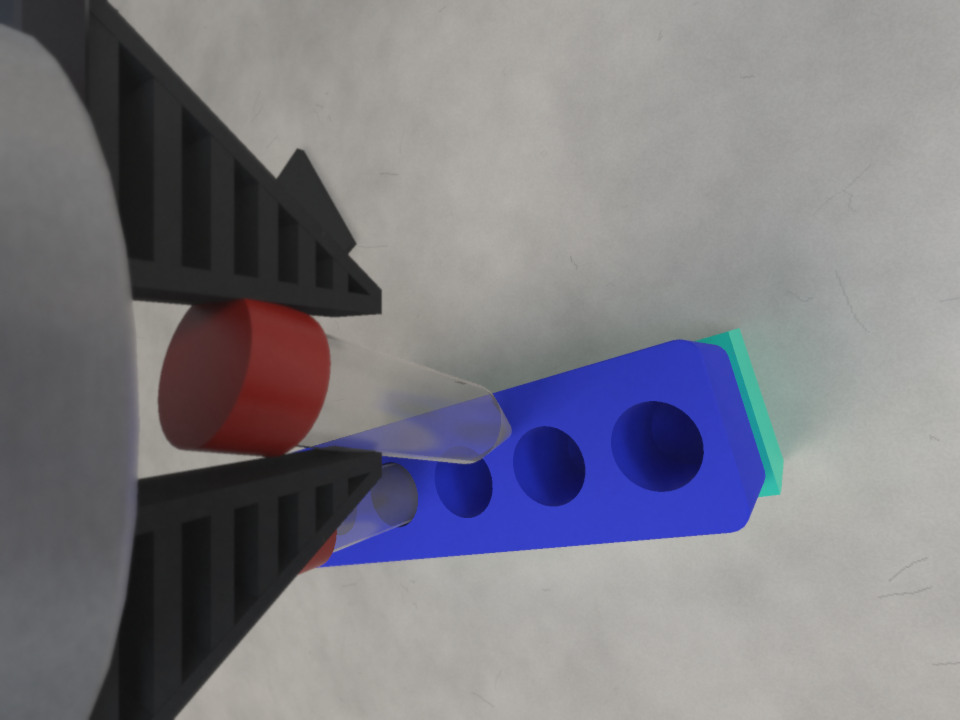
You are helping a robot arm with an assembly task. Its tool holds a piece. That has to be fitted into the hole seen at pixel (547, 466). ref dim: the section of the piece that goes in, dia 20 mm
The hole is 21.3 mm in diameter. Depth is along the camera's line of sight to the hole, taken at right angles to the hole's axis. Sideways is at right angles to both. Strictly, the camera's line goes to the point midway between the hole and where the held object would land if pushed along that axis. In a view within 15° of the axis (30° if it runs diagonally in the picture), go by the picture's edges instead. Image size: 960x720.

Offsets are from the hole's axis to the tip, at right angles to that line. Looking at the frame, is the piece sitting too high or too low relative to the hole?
Too high
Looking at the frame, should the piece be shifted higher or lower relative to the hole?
Lower
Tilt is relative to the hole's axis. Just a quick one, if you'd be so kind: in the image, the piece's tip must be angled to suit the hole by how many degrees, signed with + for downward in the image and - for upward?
-12°
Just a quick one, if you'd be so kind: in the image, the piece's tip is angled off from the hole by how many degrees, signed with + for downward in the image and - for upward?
+12°
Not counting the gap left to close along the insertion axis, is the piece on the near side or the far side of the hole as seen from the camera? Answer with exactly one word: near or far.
far
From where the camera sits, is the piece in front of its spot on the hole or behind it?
behind
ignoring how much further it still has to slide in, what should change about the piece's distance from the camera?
make it closer
